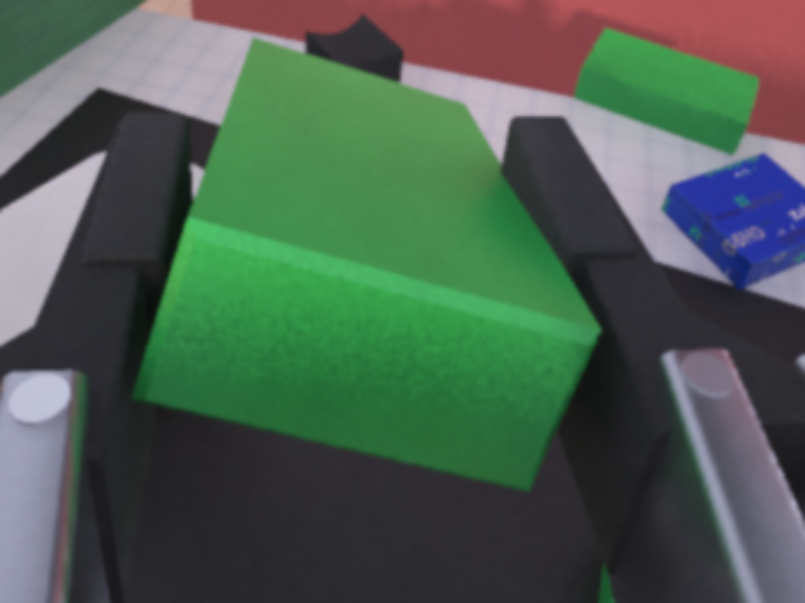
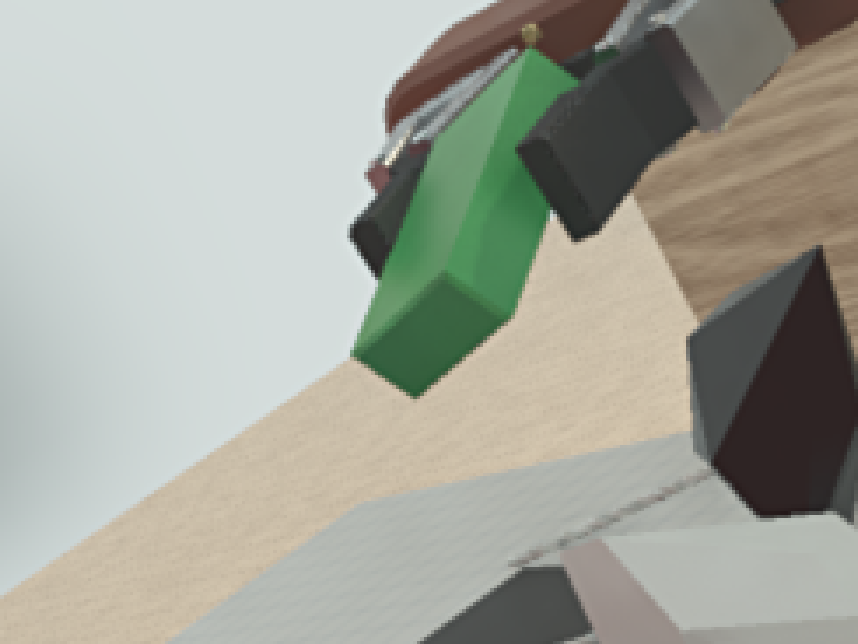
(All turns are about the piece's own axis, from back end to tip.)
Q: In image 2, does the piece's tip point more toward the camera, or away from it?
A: Toward
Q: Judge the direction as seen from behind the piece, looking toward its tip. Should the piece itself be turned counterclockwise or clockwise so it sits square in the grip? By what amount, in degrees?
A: 16° counterclockwise
